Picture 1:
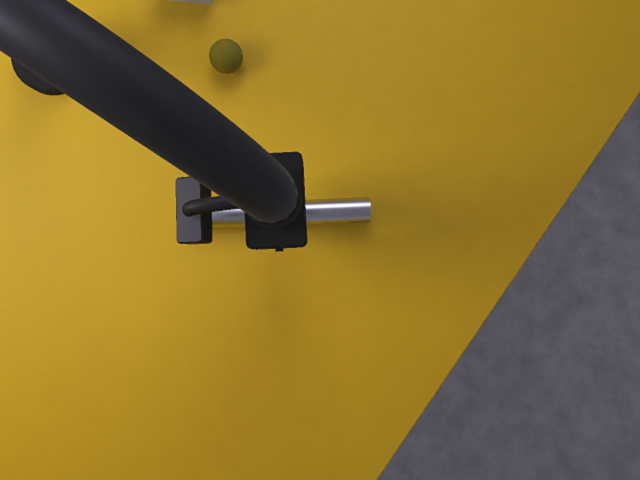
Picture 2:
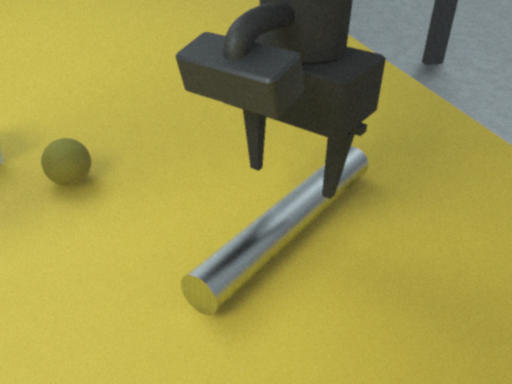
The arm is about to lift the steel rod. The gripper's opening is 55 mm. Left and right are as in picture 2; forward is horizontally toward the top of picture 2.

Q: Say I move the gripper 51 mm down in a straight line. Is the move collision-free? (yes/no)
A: no
